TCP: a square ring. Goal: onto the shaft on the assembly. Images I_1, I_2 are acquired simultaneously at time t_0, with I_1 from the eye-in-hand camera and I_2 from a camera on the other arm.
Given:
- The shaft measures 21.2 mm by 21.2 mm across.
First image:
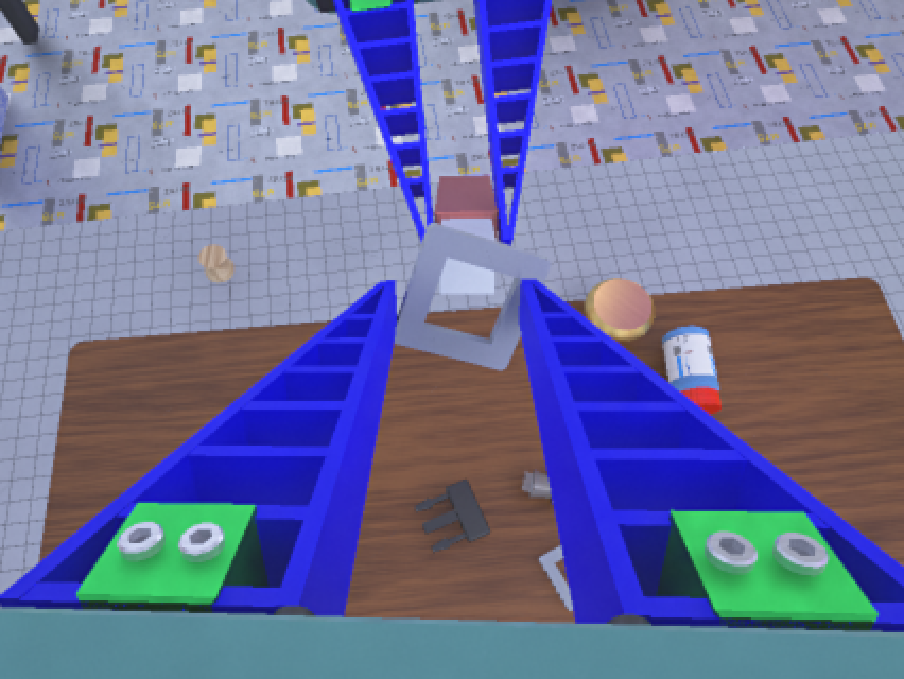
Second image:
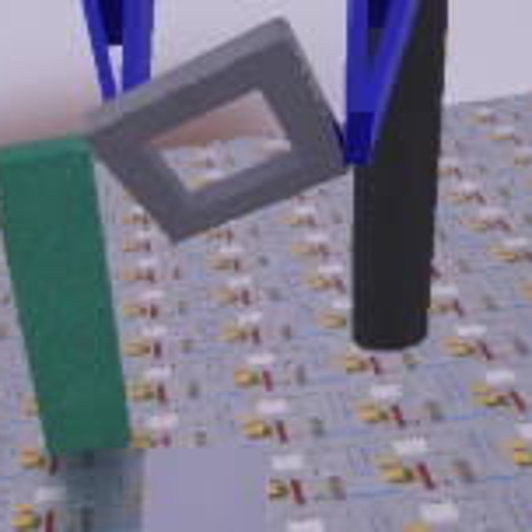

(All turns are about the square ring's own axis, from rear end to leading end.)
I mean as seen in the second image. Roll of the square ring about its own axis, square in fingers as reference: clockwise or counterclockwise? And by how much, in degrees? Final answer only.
Counterclockwise, 20 degrees
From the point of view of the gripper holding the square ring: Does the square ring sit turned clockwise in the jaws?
Yes
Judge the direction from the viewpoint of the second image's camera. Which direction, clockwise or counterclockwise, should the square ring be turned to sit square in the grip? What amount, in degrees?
Clockwise, 20 degrees
